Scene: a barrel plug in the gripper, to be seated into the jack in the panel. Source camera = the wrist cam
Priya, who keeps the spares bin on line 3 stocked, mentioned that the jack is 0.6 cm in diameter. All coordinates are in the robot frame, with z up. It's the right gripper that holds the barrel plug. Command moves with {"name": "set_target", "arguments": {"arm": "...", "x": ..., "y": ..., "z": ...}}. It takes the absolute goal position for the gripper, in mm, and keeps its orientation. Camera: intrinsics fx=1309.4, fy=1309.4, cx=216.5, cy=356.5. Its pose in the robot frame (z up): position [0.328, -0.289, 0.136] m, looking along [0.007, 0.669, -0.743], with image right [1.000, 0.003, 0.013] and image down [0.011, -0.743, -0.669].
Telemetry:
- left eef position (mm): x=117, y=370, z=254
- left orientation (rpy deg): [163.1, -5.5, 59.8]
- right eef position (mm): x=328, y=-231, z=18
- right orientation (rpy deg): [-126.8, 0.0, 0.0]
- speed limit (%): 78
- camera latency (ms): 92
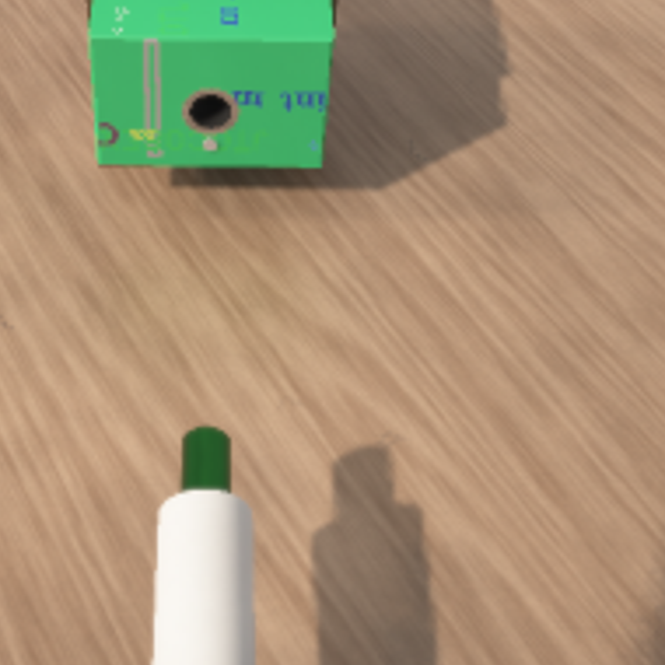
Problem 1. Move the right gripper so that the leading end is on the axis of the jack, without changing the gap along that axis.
{"name": "set_target", "arguments": {"arm": "right", "x": 328, "y": -231, "z": 18}}
